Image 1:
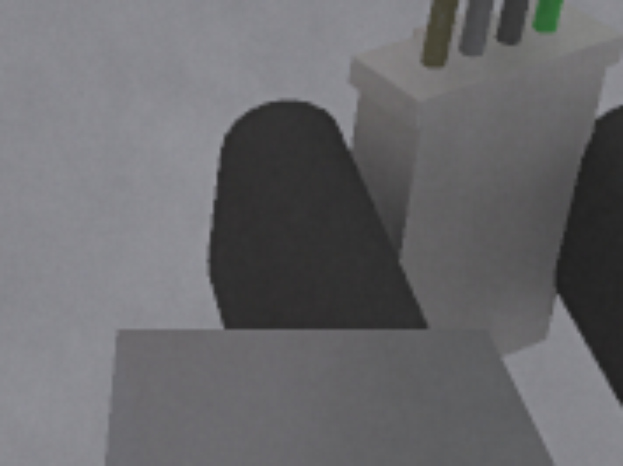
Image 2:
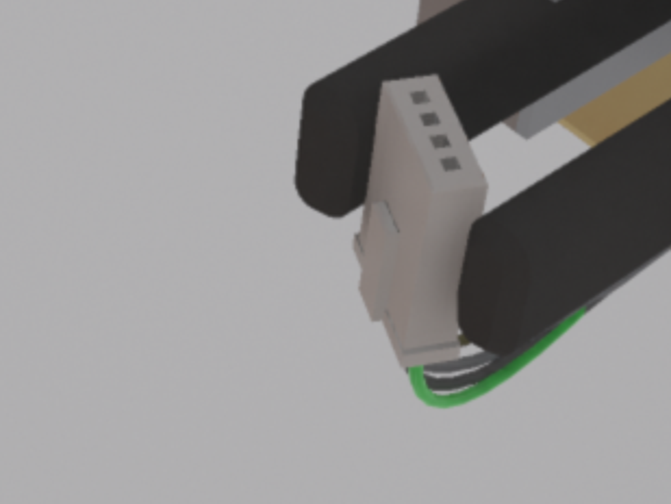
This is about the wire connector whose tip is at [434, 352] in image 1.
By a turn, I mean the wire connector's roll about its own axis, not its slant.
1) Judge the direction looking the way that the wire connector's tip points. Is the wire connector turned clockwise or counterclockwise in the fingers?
counterclockwise
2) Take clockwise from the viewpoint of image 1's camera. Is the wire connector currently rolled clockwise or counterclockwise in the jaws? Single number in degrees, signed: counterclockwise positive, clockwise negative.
26
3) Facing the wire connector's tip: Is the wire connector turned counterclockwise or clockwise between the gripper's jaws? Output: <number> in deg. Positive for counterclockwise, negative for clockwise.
-26
